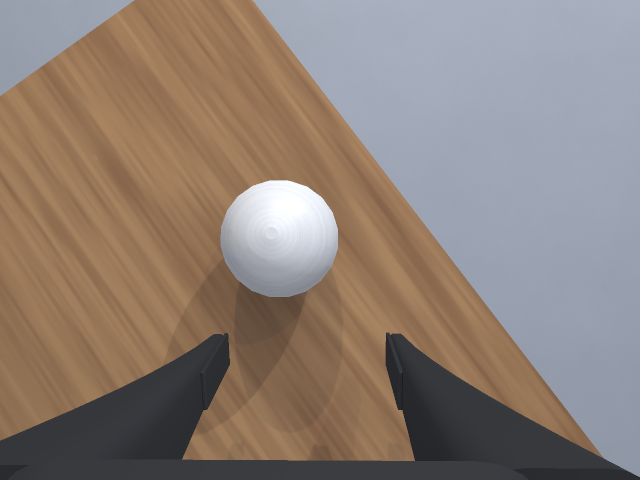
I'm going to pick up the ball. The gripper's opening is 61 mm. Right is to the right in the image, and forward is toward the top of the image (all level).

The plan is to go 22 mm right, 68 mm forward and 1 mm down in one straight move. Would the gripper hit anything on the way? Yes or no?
Yes
